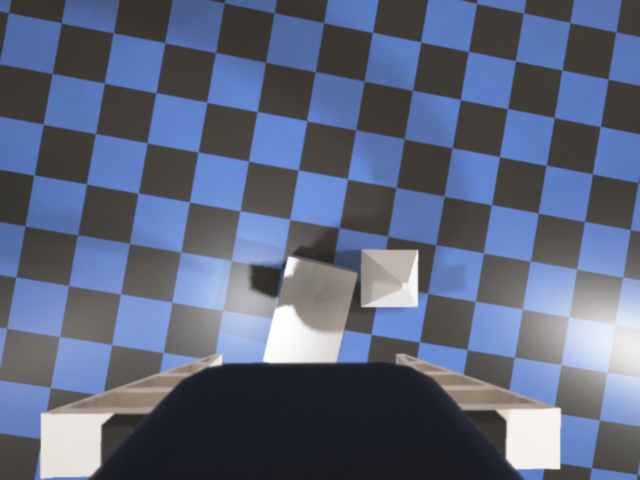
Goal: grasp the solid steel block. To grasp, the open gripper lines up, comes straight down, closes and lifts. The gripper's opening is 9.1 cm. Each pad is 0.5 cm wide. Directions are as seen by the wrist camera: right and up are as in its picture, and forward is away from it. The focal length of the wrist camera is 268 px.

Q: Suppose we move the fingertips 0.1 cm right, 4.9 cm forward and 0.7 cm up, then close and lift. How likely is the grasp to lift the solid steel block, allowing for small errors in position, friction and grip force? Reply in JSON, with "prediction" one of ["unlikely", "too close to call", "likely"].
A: {"prediction": "too close to call"}
